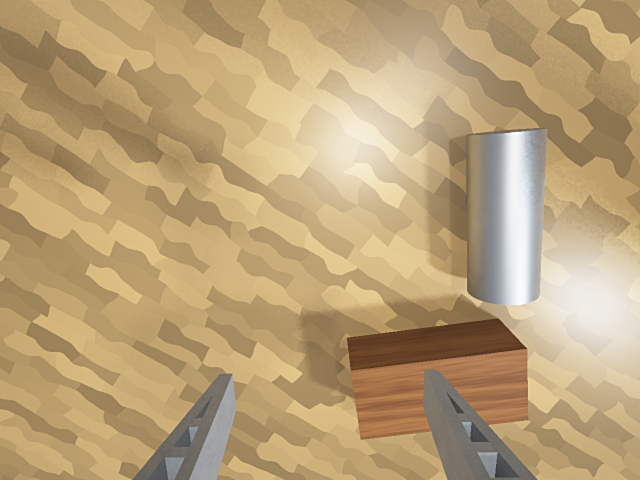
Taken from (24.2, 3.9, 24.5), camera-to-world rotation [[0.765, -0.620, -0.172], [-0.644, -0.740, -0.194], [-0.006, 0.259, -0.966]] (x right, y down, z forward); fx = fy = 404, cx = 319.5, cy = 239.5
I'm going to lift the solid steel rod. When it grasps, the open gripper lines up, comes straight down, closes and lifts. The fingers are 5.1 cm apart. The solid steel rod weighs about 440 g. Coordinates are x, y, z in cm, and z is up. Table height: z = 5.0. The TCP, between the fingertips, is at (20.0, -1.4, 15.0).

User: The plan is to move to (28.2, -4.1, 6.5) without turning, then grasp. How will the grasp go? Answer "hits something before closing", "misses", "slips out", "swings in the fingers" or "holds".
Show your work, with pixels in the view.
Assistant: Open fingertips: (446, 214) and (559, 212)
Their height above the table: 1.5 cm
Way in: clear.
The fingers overlap it by 1.7 cm from their tips.
Width at the pads: 3.1 cm
Once gripped, the pads press on it head-on.
Weight: about 440 g
Center of mass: (503, 215), 0.1 cm horizontally from the middle of where it's gripped
The pads can hold that.
Answer: holds

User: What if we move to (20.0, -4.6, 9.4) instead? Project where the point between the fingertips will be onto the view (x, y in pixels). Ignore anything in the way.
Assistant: (376, 359)

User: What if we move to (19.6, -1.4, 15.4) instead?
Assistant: (316, 409)
